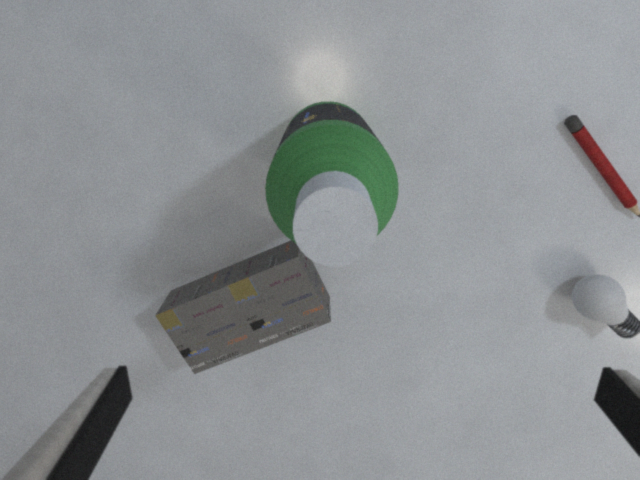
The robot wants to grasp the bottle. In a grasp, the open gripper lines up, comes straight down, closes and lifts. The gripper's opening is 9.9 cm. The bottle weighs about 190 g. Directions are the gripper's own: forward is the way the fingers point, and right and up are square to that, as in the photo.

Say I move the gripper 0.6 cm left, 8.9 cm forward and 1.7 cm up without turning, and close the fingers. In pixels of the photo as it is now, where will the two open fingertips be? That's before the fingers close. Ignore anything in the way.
(198, 188) and (459, 189)

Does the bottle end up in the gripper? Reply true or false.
true

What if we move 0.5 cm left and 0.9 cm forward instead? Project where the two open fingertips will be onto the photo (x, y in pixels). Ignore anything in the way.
(125, 355) and (555, 357)

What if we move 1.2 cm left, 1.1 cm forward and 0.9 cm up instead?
(87, 317) and (525, 319)

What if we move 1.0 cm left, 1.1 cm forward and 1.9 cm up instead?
(91, 275) and (544, 277)

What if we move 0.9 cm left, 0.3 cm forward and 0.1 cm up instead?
(91, 371) and (547, 372)

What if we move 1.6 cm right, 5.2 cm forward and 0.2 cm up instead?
(242, 268) and (556, 269)

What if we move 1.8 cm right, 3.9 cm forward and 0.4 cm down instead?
(243, 306) and (579, 308)
